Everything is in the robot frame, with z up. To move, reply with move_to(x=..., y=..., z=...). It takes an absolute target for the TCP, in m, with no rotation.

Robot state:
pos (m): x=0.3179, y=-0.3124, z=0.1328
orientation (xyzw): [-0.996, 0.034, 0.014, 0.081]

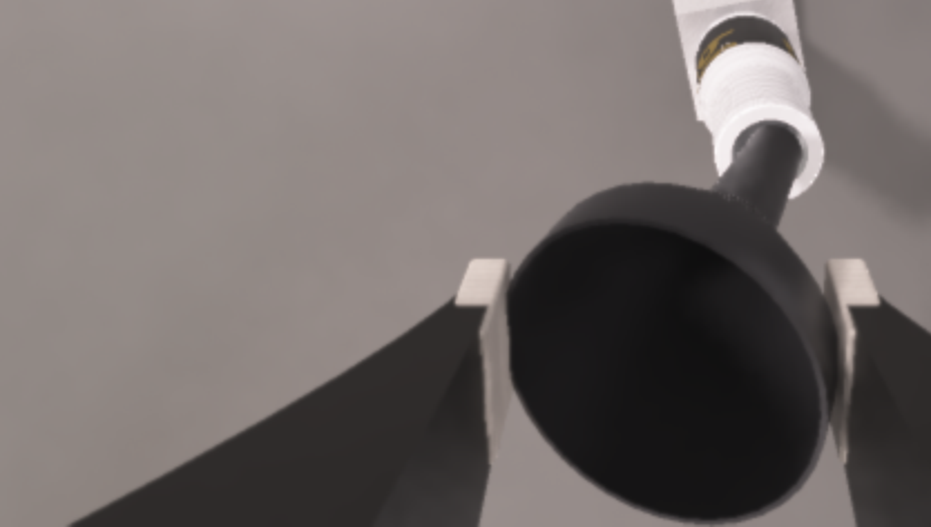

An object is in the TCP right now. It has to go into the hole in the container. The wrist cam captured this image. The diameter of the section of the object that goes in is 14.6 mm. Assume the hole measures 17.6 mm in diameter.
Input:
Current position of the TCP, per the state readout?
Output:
x=0.3179, y=-0.3124, z=0.1328
